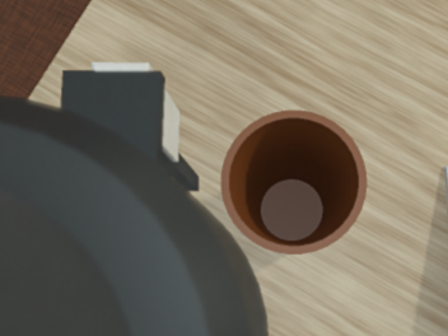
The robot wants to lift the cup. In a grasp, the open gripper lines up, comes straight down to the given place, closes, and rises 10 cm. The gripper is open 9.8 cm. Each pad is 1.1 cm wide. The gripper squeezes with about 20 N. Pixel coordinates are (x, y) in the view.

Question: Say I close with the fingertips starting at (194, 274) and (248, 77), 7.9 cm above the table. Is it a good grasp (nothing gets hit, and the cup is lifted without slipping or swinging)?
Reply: No
